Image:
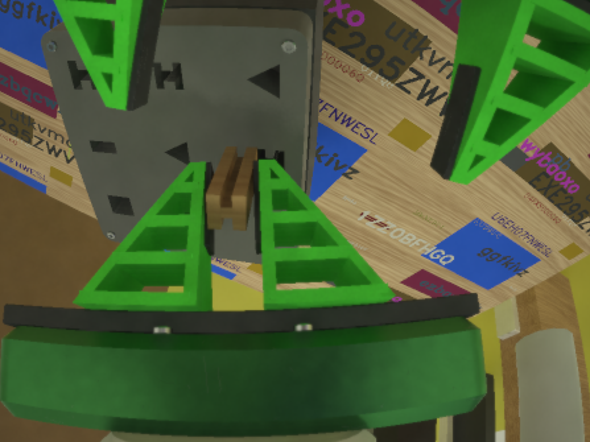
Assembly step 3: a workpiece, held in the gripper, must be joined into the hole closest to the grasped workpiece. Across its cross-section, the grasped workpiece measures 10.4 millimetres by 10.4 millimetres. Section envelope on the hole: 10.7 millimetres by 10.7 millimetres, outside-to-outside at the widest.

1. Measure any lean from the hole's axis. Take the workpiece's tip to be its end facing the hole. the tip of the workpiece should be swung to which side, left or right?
right

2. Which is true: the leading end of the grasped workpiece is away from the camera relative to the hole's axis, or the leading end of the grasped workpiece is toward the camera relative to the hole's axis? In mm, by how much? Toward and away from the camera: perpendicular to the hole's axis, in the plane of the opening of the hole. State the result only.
3.1 mm toward

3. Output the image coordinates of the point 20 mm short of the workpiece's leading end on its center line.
(233, 187)

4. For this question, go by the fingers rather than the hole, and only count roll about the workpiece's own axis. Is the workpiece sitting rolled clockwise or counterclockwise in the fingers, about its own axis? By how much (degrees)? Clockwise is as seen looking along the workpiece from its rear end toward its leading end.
2° clockwise

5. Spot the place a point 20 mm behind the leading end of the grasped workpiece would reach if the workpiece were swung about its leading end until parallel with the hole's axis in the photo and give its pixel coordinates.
(227, 201)

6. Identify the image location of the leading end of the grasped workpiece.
(242, 161)

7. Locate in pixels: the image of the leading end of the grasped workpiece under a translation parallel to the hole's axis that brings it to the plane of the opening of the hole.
(247, 147)

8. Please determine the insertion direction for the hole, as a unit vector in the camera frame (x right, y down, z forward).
[0.19, -0.65, 0.74]

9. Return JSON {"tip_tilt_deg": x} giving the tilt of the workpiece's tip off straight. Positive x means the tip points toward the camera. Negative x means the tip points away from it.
{"tip_tilt_deg": -15}

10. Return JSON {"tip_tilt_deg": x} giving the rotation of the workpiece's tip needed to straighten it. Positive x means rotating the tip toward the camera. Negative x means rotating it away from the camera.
{"tip_tilt_deg": 15}

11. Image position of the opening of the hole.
(269, 162)

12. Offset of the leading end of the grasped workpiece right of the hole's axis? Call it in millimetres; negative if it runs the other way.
-9.0

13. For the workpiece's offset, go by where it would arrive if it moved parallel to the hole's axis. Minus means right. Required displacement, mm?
-9.0 mm

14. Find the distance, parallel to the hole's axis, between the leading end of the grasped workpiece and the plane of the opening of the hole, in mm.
8.0 mm

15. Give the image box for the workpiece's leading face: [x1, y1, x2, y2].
[226, 146, 257, 175]
